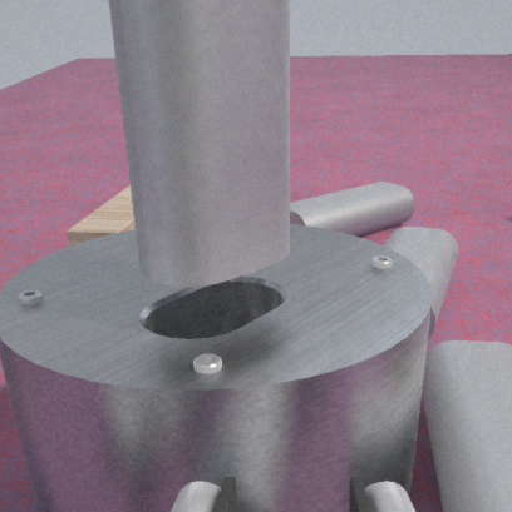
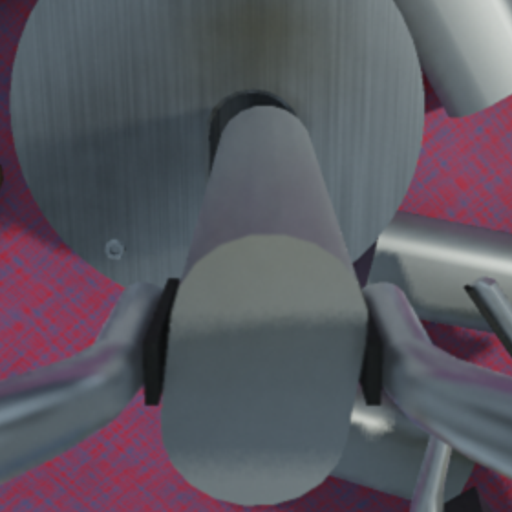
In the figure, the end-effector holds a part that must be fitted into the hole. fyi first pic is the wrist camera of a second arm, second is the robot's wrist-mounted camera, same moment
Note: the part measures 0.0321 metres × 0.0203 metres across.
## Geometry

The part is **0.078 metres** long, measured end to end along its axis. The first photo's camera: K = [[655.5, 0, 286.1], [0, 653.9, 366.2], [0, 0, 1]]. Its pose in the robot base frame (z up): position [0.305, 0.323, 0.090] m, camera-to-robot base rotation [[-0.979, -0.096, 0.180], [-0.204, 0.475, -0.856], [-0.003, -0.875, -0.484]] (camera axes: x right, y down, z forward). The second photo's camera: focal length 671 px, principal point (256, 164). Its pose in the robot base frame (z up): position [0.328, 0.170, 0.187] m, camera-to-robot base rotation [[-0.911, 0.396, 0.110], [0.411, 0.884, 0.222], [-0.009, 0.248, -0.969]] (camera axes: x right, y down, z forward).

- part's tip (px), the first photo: (217, 258)
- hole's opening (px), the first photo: (216, 304)
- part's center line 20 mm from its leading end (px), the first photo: (211, 154)
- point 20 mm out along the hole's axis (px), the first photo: (210, 208)
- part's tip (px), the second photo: (261, 178)
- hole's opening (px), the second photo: (253, 162)
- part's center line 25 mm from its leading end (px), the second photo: (261, 215)
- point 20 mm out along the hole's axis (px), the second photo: (251, 186)
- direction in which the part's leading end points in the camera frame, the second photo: [0.01, -0.25, 0.97]
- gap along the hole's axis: 10.5 mm
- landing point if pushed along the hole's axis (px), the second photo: (261, 166)
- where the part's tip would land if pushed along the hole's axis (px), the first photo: (220, 307)
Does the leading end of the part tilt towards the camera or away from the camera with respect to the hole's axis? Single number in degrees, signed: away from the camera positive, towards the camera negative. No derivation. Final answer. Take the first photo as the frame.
0
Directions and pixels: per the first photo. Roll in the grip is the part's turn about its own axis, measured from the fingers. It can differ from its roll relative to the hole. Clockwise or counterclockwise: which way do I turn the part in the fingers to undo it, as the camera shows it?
counterclockwise
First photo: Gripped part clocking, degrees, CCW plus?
-8°
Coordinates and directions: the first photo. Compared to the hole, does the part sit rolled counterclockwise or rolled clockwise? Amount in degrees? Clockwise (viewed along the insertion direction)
8 degrees clockwise
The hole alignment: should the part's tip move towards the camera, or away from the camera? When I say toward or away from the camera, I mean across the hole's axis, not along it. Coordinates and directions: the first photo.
away
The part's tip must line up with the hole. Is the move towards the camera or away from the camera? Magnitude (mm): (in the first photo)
1.9 mm away
